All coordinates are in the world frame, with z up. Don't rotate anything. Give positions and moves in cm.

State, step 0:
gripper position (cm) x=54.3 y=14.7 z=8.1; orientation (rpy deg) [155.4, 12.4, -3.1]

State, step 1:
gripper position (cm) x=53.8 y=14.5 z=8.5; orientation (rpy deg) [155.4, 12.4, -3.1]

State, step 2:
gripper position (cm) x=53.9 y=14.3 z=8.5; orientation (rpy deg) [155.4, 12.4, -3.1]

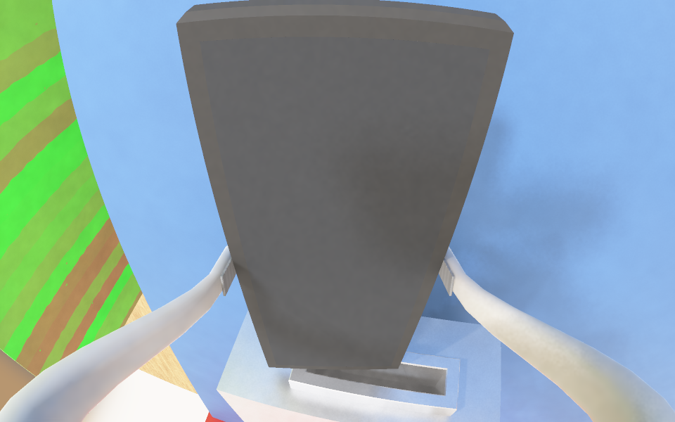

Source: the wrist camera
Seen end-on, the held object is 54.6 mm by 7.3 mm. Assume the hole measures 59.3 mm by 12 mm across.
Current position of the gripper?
x=53.9 y=14.3 z=8.5
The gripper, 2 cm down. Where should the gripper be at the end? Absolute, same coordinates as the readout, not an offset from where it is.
x=53.9 y=14.3 z=6.5
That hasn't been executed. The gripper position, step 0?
x=54.3 y=14.7 z=8.1
